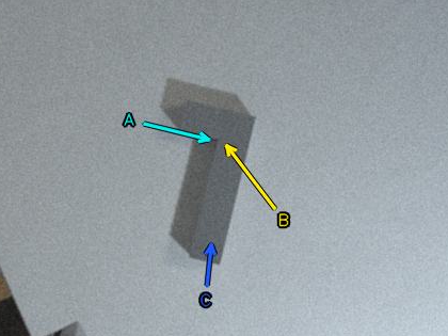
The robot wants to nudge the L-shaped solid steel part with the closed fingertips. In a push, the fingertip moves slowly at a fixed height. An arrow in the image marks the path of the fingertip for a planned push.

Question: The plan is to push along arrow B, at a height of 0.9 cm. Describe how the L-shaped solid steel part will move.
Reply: It slides, and turns counterclockwise by about 15° (seen from above).
